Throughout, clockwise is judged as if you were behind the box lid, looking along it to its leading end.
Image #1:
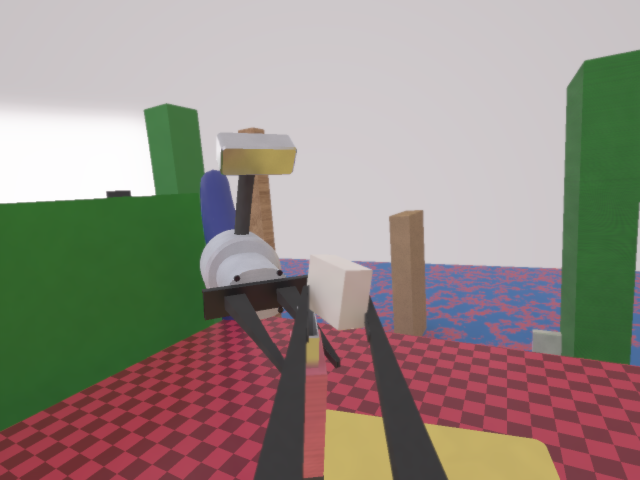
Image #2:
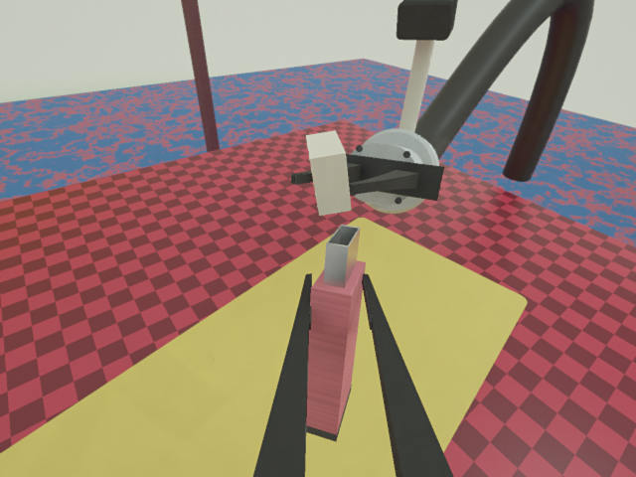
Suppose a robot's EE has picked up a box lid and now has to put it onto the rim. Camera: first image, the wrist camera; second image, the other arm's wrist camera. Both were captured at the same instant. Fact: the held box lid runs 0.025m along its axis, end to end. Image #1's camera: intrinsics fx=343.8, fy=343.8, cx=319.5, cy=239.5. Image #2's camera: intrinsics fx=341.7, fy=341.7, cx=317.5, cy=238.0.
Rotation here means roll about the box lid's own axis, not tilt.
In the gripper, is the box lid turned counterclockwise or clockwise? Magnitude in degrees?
Counterclockwise, 28°
